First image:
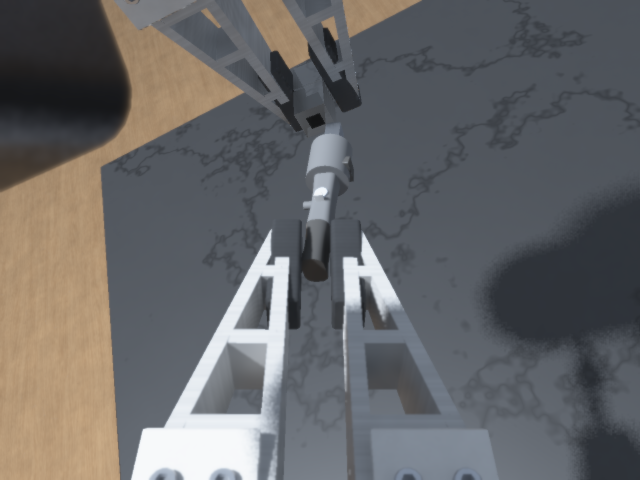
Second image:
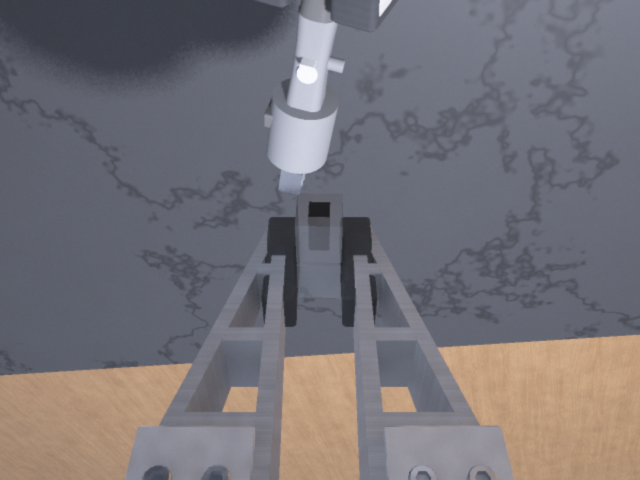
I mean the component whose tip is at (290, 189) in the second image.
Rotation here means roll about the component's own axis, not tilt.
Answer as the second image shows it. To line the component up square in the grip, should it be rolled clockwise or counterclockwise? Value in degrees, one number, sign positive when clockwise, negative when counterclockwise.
14
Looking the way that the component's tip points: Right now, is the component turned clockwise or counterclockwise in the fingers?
counterclockwise
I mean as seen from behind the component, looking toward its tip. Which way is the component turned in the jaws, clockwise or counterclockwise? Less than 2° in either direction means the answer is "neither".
counterclockwise
